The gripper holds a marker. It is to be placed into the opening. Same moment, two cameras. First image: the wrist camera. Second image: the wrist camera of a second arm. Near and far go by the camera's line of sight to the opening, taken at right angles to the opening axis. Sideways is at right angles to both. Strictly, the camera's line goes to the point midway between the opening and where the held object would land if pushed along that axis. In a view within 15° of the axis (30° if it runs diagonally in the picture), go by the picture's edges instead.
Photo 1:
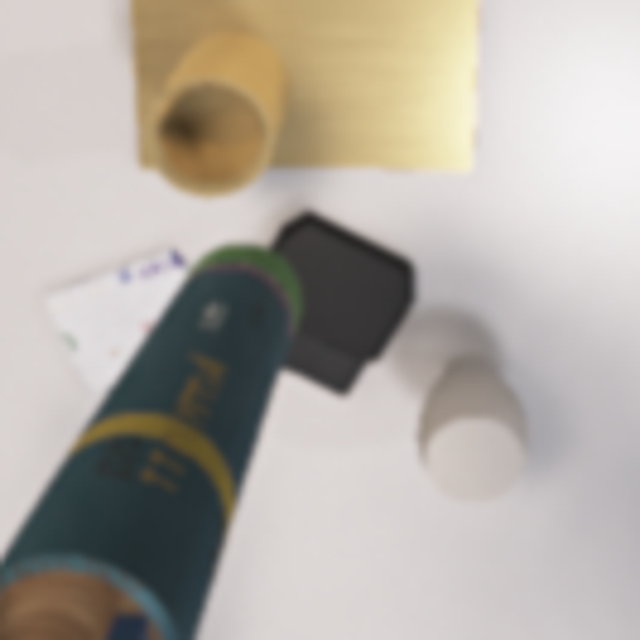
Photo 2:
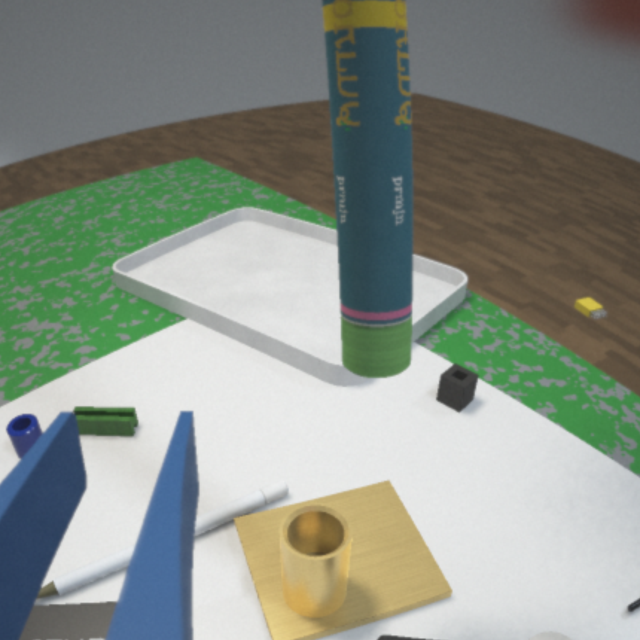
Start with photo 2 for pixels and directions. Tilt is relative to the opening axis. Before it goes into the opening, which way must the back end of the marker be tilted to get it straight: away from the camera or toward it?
The back end must be tilted 8° toward the camera.
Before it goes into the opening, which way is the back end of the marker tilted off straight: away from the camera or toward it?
The back end is tilted 8° away from the camera.
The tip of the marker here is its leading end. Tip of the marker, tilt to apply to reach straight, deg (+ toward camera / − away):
-8°
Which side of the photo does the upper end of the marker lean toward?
The left.
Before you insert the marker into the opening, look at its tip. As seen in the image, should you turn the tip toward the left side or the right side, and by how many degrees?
The left side, 4 degrees
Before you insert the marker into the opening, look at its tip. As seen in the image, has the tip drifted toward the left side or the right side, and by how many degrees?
The right side, 4 degrees
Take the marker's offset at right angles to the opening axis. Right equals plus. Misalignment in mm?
15.2 mm
